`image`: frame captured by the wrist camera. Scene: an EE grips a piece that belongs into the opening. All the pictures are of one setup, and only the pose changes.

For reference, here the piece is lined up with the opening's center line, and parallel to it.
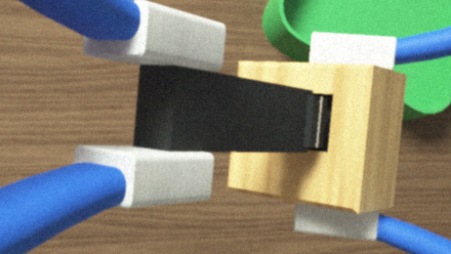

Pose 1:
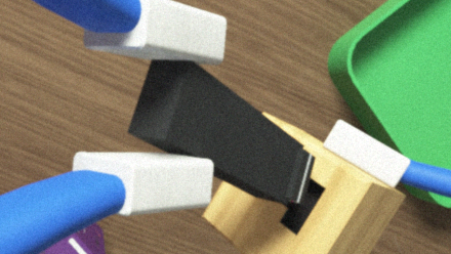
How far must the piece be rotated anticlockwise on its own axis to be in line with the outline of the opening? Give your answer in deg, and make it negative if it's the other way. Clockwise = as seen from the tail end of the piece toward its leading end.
-21

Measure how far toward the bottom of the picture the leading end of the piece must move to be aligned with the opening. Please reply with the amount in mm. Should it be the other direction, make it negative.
5.9

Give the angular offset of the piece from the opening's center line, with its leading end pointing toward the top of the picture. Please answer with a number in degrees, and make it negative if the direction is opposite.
-6

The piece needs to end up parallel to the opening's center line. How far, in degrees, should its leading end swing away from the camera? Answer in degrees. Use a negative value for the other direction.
-4

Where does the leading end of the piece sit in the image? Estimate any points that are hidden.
(288, 177)

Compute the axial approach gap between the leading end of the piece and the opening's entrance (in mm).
8.2

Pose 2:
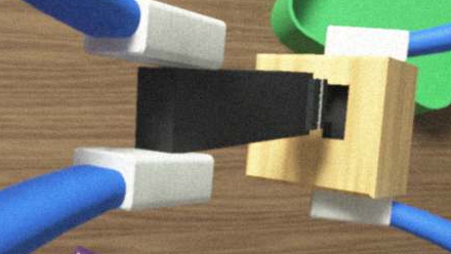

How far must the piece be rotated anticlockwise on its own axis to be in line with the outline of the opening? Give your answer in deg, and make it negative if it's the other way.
1

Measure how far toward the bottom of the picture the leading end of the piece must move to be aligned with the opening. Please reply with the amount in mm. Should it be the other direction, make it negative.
2.2

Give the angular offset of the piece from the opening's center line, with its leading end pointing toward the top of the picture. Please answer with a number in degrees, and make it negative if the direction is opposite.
6

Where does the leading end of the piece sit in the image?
(305, 101)

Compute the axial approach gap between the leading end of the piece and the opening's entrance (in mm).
11.5

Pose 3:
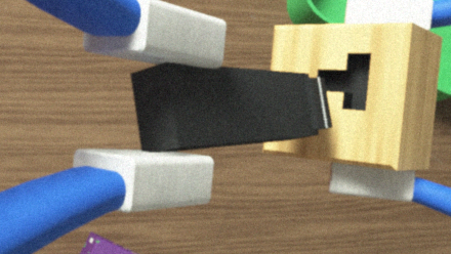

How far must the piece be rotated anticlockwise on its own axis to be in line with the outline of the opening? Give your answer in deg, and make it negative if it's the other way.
-14

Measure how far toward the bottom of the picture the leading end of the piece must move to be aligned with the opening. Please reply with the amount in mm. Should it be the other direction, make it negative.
-10.0

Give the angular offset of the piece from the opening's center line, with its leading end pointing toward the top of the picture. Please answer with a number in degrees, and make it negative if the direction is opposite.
4

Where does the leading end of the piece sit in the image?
(307, 107)

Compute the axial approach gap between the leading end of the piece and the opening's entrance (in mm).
9.3

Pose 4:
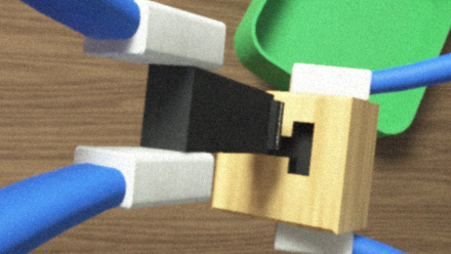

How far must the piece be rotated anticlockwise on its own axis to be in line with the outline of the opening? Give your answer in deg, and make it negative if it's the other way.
0

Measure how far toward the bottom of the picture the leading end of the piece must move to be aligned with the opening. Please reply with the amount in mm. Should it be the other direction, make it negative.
6.7

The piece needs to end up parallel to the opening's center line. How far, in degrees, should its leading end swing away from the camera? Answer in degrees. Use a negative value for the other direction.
-11

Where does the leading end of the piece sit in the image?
(260, 123)

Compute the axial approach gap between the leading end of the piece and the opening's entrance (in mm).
10.6

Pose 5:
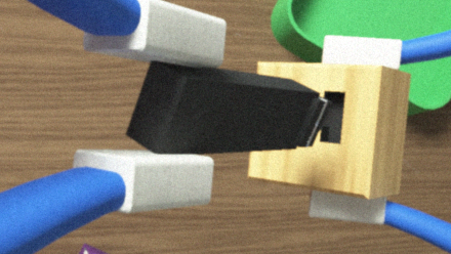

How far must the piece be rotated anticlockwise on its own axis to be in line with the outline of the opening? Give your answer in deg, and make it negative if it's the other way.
21

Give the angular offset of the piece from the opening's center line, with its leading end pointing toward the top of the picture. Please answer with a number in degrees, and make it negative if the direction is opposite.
1

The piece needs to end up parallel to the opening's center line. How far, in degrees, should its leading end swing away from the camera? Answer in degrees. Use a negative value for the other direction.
0

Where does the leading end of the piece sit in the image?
(303, 114)

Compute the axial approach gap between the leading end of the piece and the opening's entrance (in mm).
21.5

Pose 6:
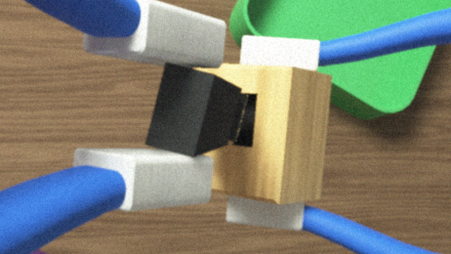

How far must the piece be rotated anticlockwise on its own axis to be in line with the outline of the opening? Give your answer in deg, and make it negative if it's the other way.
9

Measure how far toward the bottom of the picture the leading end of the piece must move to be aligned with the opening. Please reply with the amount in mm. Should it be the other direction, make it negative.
1.6

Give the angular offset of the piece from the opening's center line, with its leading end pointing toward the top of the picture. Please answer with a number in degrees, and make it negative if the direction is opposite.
0

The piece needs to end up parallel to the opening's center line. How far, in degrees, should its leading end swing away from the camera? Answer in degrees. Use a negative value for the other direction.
-28

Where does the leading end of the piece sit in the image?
(220, 112)

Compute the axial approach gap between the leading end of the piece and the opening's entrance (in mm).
5.0

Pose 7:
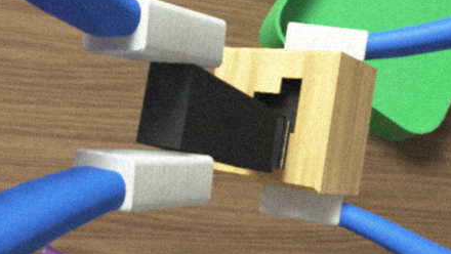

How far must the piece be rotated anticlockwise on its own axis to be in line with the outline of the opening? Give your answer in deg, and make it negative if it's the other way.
-1

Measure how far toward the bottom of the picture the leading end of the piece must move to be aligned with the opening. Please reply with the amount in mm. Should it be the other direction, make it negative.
-13.4

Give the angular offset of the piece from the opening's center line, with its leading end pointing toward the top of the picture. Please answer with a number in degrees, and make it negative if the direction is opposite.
-5

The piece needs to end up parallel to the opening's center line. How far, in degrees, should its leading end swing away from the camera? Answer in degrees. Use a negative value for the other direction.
-13

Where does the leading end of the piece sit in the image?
(266, 143)

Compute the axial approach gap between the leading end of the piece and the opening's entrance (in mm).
2.2
